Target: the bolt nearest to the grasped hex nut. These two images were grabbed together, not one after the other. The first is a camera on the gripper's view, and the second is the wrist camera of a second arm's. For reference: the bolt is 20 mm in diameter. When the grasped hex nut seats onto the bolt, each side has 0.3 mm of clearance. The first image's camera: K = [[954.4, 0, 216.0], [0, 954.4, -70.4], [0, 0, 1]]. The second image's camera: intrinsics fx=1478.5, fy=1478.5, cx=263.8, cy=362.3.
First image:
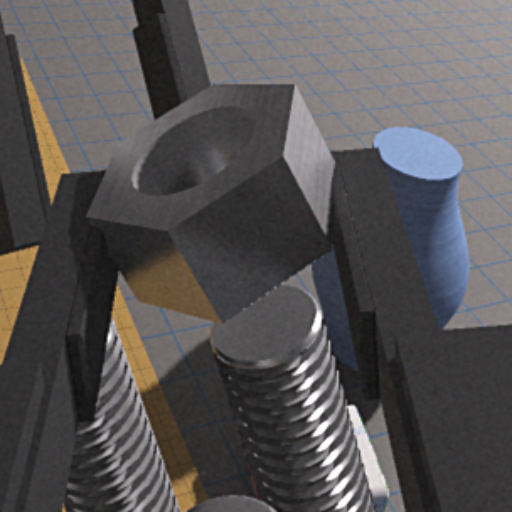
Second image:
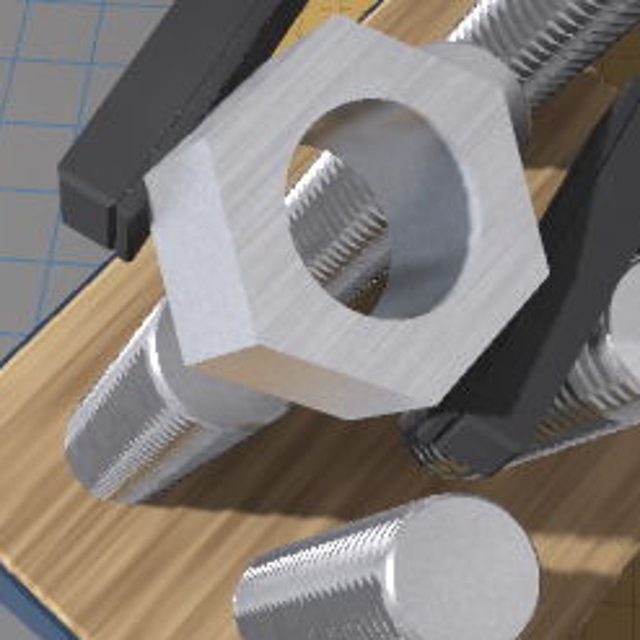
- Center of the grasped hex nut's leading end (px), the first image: (241, 235)
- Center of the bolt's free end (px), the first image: (264, 321)
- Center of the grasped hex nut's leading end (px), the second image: (302, 243)
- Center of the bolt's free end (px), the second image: (233, 345)
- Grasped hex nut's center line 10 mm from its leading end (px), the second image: (349, 224)
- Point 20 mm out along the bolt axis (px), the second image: (280, 302)
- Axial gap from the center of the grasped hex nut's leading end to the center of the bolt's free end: 21.2 mm
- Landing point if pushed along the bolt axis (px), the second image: (250, 295)
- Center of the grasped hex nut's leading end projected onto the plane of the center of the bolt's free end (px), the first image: (274, 345)

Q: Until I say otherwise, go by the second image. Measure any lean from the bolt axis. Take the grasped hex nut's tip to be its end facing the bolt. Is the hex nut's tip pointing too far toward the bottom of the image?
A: No

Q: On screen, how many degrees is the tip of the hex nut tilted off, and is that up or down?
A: 4°, up

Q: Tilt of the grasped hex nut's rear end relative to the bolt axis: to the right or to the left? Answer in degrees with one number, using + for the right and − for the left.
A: 10

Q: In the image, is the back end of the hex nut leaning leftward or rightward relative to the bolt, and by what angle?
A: Rightward, 10°

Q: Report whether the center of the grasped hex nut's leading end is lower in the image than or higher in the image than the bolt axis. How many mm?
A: 6.0 mm higher

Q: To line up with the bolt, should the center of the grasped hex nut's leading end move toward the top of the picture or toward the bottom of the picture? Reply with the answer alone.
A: Down

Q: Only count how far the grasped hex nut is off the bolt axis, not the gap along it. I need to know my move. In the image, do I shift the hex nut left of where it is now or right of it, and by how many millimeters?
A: Left of it, 2.0 mm

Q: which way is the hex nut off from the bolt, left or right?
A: right
